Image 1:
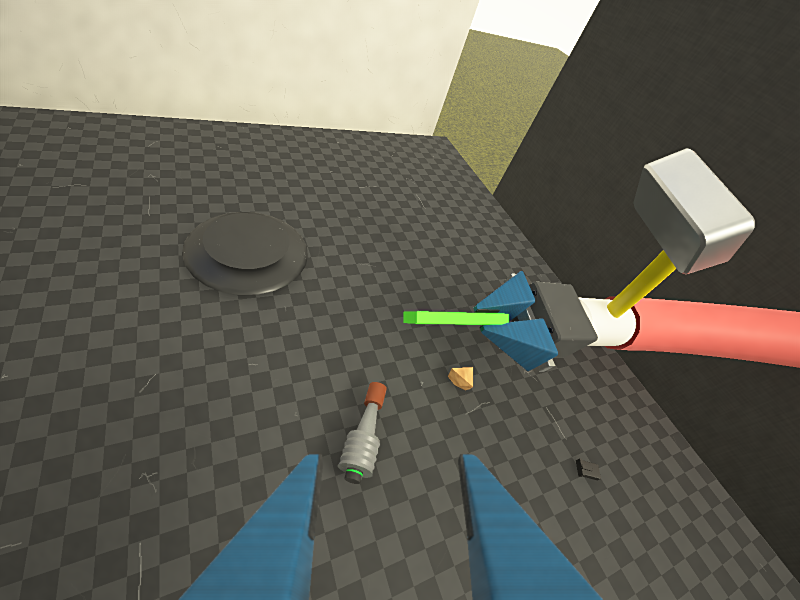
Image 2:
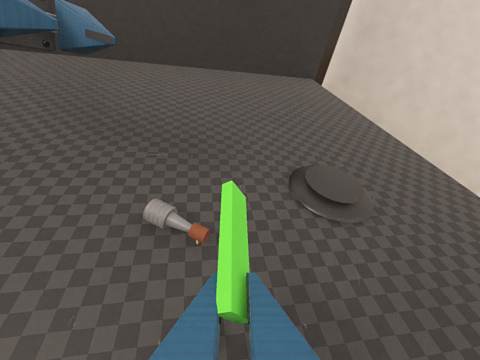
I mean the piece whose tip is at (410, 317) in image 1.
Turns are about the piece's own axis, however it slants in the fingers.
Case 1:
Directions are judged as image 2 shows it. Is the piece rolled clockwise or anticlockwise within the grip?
anticlockwise
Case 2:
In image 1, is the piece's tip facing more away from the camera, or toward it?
toward
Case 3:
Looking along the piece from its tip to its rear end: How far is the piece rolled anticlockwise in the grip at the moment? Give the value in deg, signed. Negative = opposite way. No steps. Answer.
-29
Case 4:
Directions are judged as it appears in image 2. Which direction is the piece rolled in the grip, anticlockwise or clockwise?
anticlockwise
